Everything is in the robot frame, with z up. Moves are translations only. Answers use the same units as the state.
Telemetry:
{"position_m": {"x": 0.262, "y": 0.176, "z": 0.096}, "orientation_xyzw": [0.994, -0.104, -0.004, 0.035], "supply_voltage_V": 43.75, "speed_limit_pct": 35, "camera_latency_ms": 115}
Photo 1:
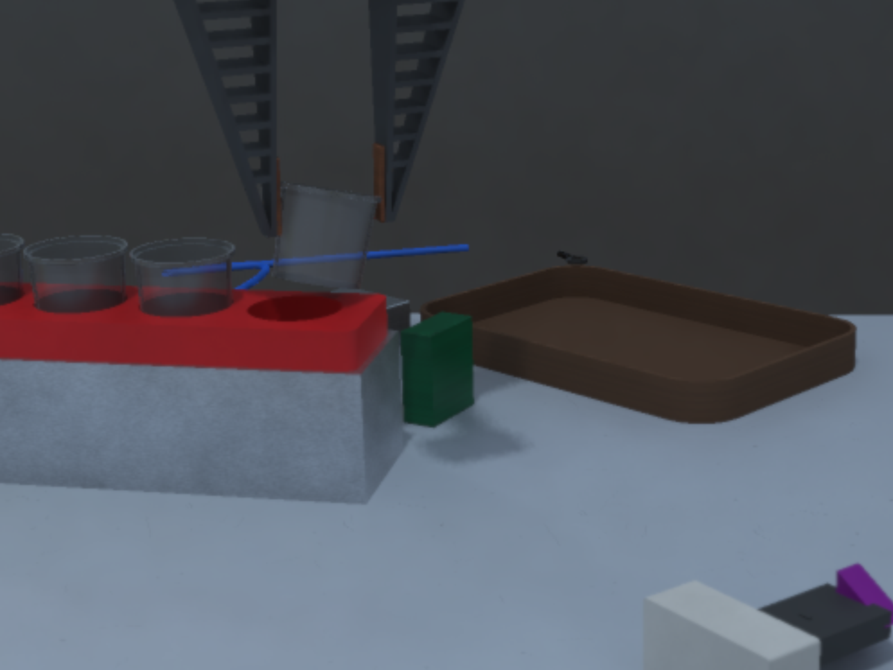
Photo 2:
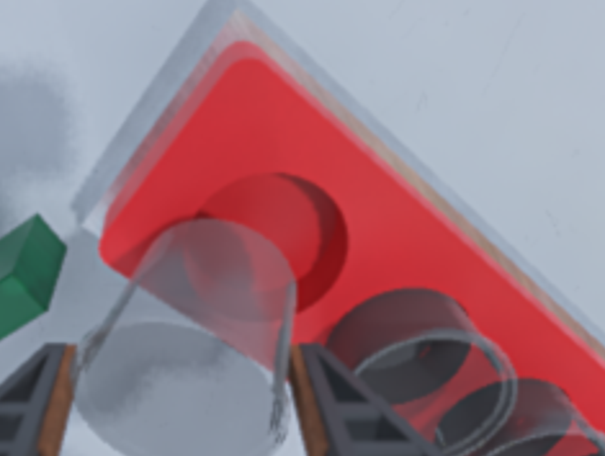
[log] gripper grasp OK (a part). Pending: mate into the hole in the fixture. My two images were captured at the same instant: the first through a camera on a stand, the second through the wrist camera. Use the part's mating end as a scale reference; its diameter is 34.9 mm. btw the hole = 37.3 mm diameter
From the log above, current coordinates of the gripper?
{"x": 0.262, "y": 0.176, "z": 0.096}
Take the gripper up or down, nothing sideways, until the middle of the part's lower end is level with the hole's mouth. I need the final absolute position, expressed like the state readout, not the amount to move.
{"x": 0.262, "y": 0.176, "z": 0.088}
